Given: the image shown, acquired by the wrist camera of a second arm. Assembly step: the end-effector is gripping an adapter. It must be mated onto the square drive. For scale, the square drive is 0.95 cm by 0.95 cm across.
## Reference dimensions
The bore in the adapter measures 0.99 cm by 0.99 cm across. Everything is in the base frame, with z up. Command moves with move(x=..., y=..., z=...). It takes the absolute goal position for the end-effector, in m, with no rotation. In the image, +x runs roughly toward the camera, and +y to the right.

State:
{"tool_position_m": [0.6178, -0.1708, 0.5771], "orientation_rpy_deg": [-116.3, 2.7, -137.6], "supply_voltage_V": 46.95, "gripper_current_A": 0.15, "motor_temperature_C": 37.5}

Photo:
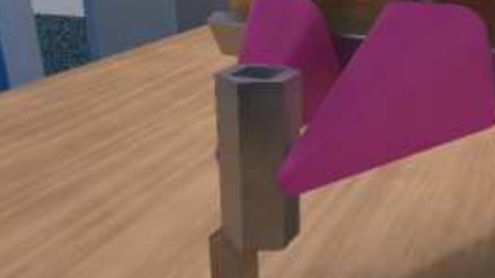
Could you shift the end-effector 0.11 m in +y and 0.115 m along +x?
move(x=0.7328, y=-0.0608, z=0.5771)
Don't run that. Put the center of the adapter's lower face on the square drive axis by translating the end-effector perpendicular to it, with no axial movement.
move(x=0.6163, y=-0.1778, z=0.5771)
